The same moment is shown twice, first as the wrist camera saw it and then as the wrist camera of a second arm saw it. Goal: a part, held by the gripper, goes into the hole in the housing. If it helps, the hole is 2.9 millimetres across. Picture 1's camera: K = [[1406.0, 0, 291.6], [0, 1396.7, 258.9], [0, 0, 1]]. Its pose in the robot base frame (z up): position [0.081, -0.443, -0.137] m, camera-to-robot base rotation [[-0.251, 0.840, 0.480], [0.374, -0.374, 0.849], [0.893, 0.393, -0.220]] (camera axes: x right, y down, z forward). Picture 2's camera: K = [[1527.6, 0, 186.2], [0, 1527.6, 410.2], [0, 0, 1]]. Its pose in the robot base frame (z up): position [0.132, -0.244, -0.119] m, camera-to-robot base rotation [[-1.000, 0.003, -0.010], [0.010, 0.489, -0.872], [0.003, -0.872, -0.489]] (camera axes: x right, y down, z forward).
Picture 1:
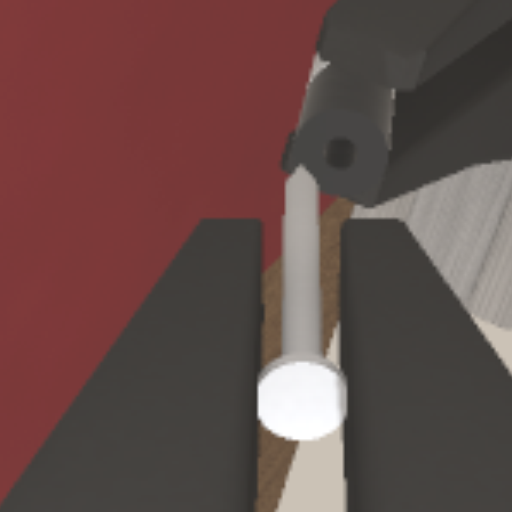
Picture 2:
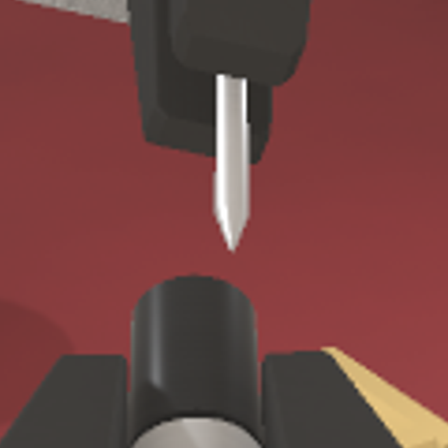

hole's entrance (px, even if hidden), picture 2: (193, 322)
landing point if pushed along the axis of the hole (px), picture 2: (237, 356)
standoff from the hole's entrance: 11 mm
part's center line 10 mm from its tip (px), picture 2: (231, 156)
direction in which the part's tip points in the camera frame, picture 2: [-0.02, 0.78, -0.62]
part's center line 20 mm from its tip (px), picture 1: (301, 293)
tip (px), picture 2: (232, 249)
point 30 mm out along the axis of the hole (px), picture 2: (189, 67)
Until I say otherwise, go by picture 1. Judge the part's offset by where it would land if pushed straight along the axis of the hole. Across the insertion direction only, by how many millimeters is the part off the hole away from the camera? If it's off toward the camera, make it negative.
-3 mm
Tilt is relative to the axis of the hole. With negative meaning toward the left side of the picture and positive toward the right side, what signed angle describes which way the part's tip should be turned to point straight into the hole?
+5°
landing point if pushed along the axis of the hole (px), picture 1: (313, 113)
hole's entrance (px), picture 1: (340, 153)
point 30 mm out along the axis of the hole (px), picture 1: (308, 332)
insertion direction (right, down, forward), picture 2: [0.01, 0.72, -0.69]
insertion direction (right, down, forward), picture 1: [0.10, -0.47, 0.88]
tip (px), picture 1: (301, 167)
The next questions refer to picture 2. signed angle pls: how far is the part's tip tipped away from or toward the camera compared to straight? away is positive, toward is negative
+5°
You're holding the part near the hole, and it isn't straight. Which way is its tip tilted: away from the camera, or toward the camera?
away
